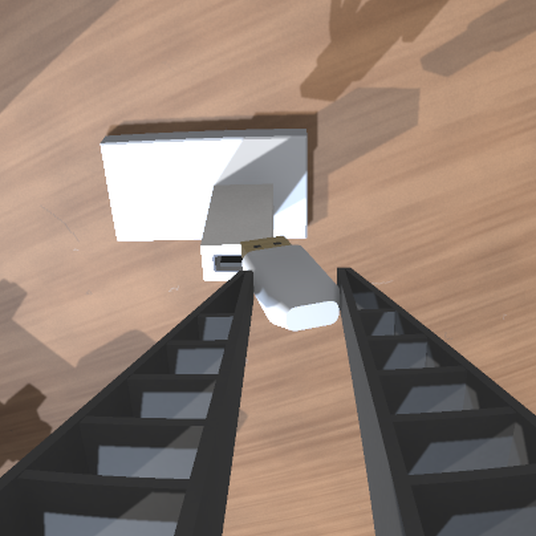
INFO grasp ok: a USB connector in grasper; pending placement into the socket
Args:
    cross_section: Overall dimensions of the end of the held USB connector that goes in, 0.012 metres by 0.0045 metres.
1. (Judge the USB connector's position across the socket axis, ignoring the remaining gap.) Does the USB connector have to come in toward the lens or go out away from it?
out
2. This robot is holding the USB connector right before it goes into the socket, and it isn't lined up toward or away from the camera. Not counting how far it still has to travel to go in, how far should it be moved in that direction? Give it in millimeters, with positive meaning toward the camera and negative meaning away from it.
-10 mm
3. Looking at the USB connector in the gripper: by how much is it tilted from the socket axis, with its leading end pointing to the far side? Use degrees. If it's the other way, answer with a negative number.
14.1
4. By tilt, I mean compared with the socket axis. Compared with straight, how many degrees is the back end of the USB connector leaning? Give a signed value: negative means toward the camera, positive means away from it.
-14.1°
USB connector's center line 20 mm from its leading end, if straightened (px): [260, 290]
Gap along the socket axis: 6 mm
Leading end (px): [262, 246]
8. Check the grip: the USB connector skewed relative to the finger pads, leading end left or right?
Left
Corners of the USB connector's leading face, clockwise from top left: [240, 241], [284, 234], [285, 250], [241, 257]
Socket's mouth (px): [236, 263]
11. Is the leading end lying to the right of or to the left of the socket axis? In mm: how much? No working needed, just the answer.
7 mm right
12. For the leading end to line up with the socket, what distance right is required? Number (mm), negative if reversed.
-7
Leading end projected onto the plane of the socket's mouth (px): [263, 235]
